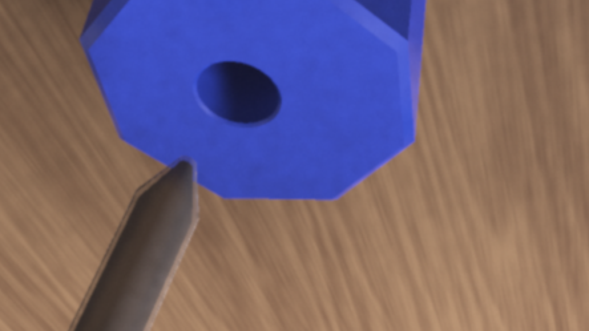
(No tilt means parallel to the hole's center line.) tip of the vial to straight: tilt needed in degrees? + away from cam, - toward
+7.5°
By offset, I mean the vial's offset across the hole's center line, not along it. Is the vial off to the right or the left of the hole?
It's off to the left.
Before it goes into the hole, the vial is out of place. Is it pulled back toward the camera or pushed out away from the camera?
Pulled back
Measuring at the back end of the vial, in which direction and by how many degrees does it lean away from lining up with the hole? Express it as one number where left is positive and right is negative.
+9.2°
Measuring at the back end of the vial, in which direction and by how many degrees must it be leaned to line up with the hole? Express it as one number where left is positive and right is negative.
-9.2°
